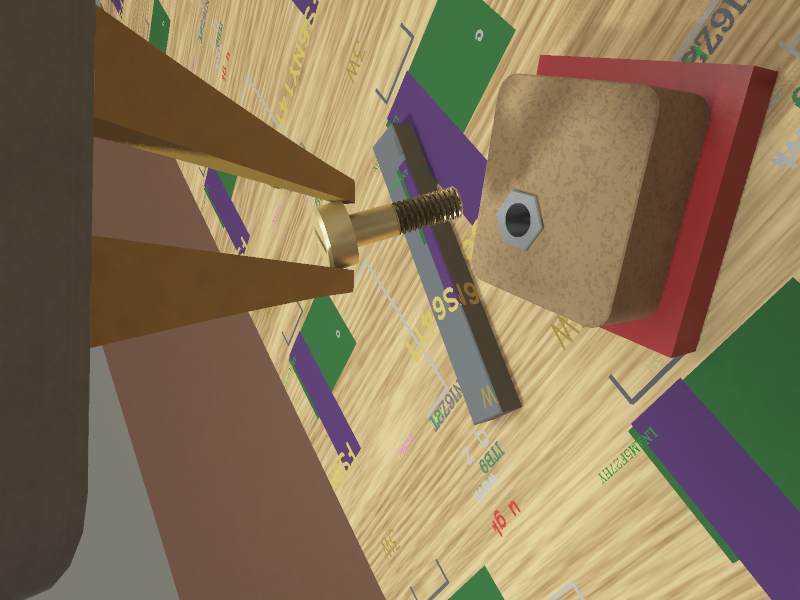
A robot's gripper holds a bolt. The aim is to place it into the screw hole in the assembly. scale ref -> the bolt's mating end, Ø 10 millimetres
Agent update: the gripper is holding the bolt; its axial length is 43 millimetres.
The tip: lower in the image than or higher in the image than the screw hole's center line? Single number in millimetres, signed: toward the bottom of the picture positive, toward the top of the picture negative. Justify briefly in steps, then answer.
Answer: Tip at [456, 202], screw hole at [517, 220]
Gap along the axis ≈ 25.4 mm
Pushed straight in, it lands at [515, 201]
Its miss has a component of 18.7 px toward the top of the picture
Scale that way ≈ 3.13 px/mm
Offset = 18.7 / 3.13 = 6.0 mm
Answer: -6.0
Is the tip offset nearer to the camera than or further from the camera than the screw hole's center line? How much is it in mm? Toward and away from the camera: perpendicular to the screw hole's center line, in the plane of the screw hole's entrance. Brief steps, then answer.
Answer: Tip at [456, 202], screw hole at [517, 220]
Gap along the axis ≈ 25.4 mm
Pushed straight in, it lands at [515, 201]
Its miss has a component of 2.4 px further from the camera
Scale that way ≈ 2.3 px/mm
Offset = 2.4 / 2.3 = 1.0 mm
Answer: 1.0 mm further
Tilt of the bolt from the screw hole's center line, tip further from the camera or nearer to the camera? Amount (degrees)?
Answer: 21° nearer
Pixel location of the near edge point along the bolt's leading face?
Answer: [462, 203]
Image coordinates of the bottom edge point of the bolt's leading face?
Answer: [460, 217]
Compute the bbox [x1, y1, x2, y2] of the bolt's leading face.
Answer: [449, 186, 463, 217]
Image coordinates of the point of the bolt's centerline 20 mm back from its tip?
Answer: [394, 219]
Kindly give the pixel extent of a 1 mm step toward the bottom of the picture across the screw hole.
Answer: 3.1
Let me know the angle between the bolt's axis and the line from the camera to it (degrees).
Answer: 70
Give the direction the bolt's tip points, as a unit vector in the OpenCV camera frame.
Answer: [0.93, -0.29, 0.22]
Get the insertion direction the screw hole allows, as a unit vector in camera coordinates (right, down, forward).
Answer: [0.80, -0.11, 0.59]
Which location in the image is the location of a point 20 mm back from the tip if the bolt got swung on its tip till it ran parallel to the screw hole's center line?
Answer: [403, 202]
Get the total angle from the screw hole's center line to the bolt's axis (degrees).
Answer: 25
